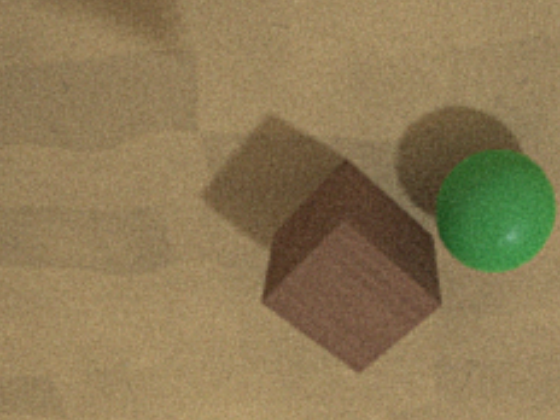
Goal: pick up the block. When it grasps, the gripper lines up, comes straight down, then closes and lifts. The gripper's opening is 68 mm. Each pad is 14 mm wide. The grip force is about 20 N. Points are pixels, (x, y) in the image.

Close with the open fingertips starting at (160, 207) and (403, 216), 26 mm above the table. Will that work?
No.
